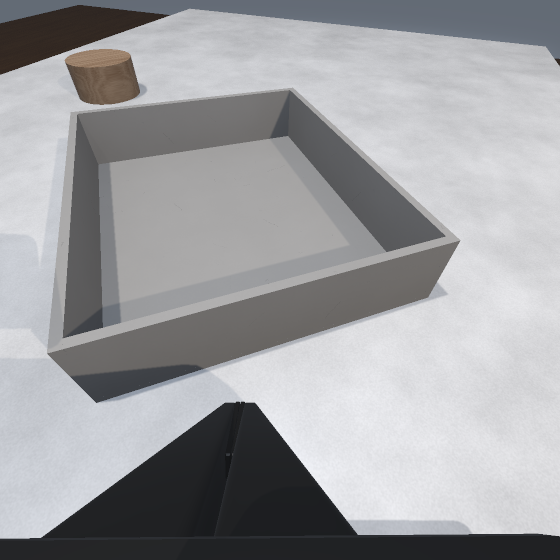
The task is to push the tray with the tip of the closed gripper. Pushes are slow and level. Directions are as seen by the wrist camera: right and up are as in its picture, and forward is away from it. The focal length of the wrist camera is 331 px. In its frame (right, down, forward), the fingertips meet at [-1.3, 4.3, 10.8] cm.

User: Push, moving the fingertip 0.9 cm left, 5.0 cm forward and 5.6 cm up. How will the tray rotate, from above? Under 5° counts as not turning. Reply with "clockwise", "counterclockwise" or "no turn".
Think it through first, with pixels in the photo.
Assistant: The push goes from [240, 411] to [232, 252].
In the photo, it goes mostly up.
The center of mass is at [228, 204]. Projected to the push's height, it's at [227, 197].
The push's line passes through the center of mass.
Pushing up, through the center of mass, slides it with almost no turn.
Answer: no turn
